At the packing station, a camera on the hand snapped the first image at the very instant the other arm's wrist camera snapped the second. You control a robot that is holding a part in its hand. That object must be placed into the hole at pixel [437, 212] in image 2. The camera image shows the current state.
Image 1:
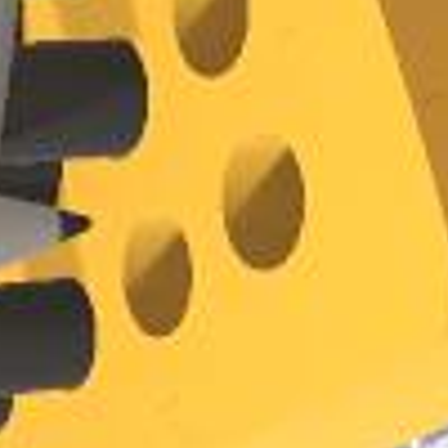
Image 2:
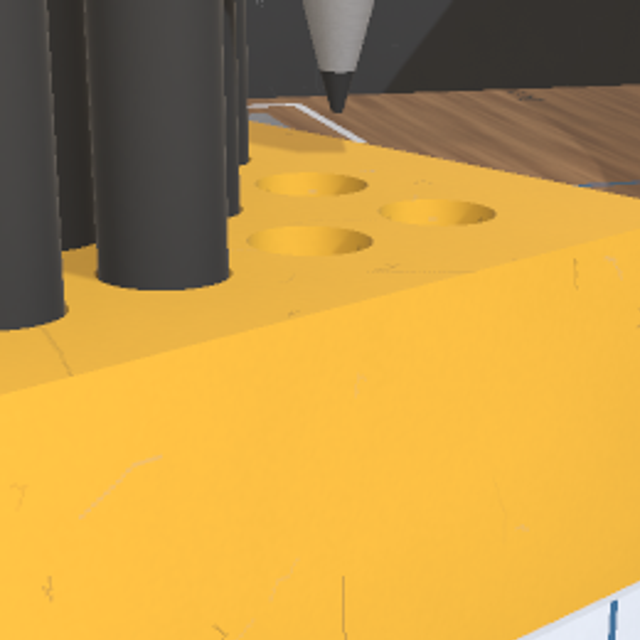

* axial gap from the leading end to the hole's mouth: 10.3 mm
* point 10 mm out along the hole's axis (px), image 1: (163, 209)
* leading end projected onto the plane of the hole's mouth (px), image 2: (337, 223)

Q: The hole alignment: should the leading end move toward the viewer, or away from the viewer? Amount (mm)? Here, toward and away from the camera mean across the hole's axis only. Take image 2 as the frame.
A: away, 5.6 mm

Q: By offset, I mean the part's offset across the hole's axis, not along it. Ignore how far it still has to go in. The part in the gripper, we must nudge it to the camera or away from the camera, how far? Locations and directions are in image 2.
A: Away from the camera, 5.6 mm.
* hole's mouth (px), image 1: (262, 200)
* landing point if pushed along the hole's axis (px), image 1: (186, 214)
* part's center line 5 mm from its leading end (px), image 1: (39, 227)
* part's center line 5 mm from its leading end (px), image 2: (337, 55)

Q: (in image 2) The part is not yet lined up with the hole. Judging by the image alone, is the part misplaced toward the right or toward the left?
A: Toward the left

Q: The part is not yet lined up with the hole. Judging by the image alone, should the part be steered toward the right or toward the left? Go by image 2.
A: Toward the right
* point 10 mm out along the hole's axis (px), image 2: (439, 106)

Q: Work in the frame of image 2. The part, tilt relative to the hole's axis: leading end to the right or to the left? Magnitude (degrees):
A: left, 1 deg
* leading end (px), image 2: (336, 111)
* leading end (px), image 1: (89, 223)
